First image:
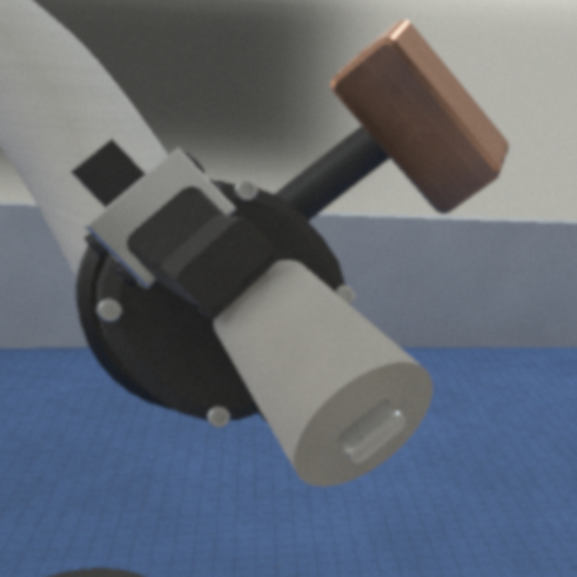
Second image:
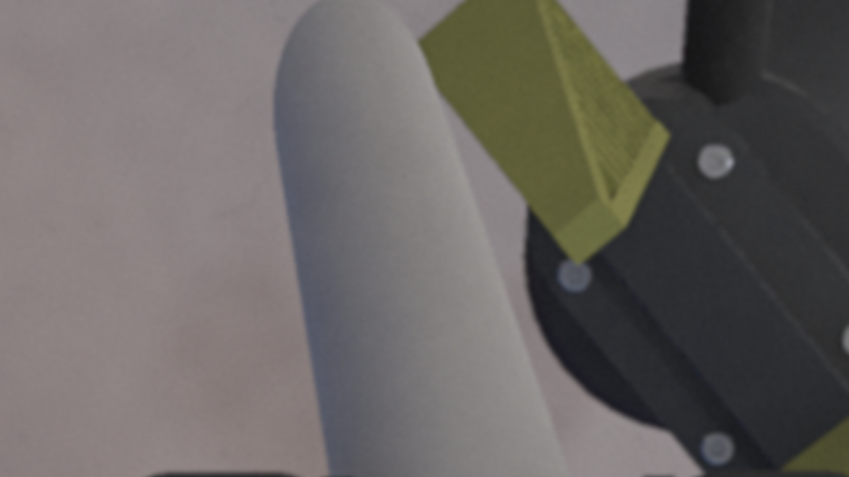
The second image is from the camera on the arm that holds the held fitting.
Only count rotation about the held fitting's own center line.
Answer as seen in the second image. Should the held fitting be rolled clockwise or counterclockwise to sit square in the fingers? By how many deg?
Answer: Clockwise, 5°

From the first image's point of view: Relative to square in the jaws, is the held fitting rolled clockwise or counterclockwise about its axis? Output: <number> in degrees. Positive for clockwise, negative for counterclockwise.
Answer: 5

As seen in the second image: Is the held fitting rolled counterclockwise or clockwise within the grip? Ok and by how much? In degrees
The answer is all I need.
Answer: Counterclockwise, 5°

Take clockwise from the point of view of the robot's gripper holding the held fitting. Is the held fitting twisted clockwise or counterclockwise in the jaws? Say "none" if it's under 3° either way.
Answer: Counterclockwise
